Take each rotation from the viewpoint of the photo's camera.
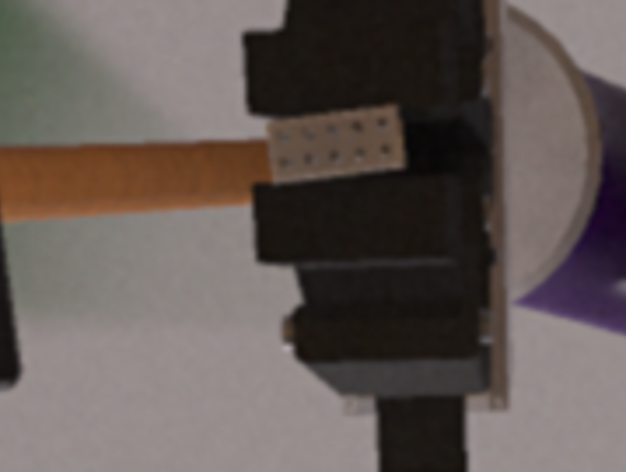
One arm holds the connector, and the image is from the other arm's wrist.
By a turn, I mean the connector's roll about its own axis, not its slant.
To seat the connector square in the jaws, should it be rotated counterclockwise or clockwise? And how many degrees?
clockwise, 5 degrees
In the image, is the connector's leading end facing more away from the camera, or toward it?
toward
